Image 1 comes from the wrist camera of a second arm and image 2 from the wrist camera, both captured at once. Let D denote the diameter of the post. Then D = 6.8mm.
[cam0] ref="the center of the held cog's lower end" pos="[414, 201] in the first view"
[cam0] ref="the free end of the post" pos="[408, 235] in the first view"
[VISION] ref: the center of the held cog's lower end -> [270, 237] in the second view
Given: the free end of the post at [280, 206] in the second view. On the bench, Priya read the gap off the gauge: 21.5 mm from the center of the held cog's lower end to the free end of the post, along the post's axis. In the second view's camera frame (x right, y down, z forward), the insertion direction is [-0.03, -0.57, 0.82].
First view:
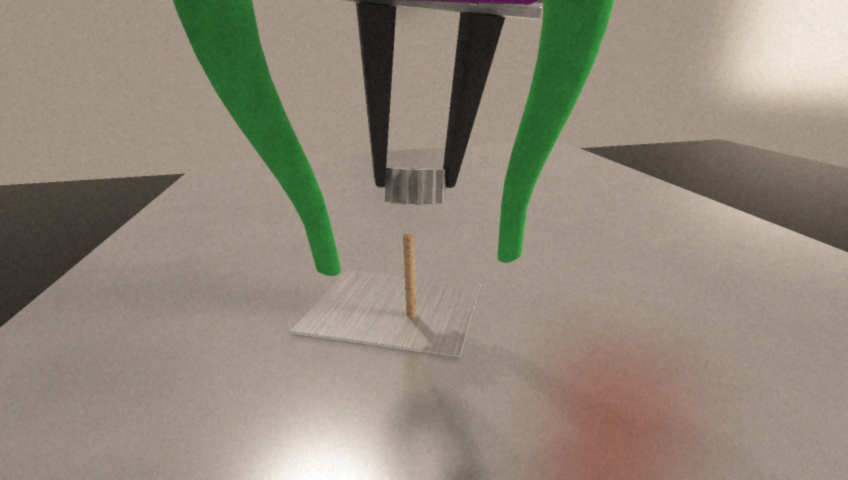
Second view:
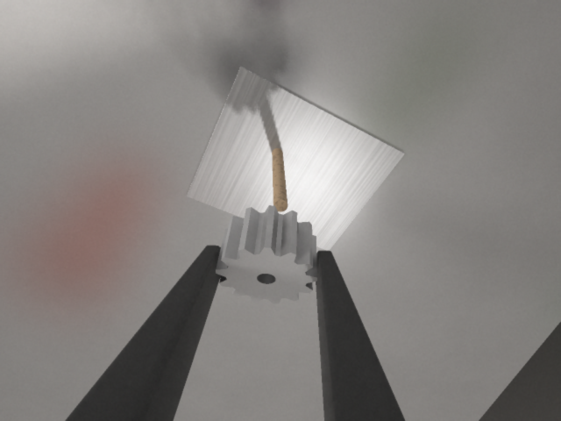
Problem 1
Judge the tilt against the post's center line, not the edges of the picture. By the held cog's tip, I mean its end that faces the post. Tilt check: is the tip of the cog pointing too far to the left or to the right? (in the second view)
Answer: right
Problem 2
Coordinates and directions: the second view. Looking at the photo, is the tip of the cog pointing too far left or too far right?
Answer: It's pointing too far right.
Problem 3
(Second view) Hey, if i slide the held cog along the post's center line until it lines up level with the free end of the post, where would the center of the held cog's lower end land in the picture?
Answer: [270, 208]
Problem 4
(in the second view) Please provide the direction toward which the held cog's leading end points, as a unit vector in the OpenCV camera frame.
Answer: [0.06, -0.71, 0.70]
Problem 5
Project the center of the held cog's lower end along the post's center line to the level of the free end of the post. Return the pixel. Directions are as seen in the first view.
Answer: [415, 234]
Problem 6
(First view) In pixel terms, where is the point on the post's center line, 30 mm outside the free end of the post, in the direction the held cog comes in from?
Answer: [406, 189]
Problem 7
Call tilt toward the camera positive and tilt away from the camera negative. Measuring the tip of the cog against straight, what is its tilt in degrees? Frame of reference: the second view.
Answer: +11°
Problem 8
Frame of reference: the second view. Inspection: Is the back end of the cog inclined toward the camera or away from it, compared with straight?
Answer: The back end is inclined 11° away from the camera.
